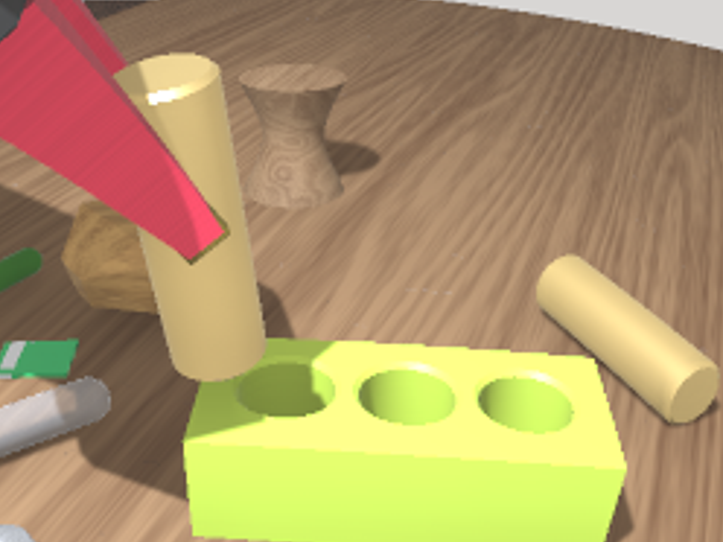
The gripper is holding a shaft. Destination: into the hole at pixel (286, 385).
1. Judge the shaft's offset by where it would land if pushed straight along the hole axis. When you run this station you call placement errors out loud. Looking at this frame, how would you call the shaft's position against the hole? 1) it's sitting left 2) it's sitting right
1
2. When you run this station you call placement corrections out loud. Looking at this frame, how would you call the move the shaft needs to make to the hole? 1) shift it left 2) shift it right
2
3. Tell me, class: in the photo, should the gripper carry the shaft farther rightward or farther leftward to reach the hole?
It should carry it farther rightward.
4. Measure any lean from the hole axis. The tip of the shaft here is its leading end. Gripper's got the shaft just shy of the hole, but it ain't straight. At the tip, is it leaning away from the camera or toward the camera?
Away
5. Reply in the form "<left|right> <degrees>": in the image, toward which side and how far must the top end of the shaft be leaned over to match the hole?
right 6.4
